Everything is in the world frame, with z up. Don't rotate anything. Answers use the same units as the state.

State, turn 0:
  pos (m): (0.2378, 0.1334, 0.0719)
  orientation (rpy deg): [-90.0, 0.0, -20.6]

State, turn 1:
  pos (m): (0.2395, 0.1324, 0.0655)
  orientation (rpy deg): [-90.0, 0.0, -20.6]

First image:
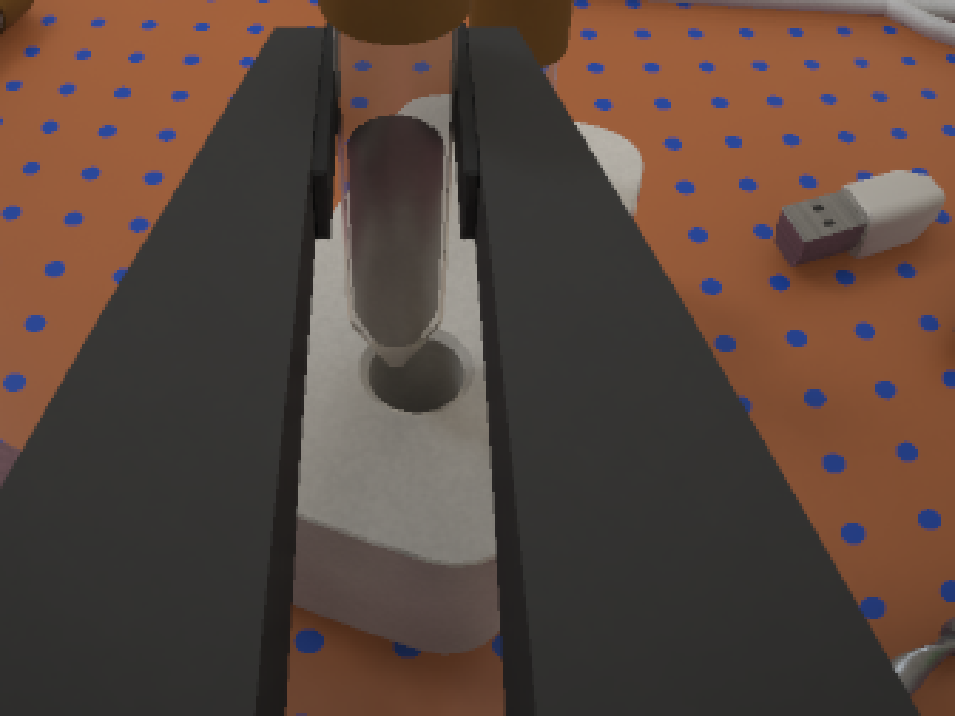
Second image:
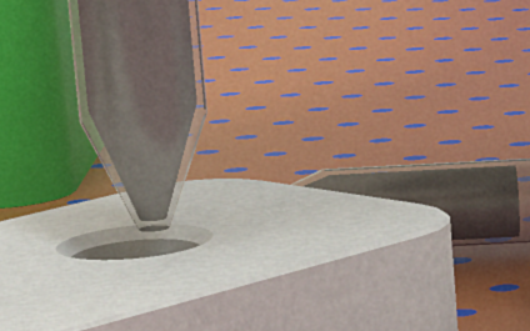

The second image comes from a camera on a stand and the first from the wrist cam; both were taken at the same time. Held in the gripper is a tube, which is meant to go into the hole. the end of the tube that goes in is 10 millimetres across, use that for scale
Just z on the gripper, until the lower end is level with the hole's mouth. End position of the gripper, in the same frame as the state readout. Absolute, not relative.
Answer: (0.2395, 0.1324, 0.0642)
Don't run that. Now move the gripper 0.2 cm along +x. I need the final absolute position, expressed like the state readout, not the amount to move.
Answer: (0.2415, 0.1324, 0.0655)
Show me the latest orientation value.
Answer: [-90.0, 0.0, -20.6]
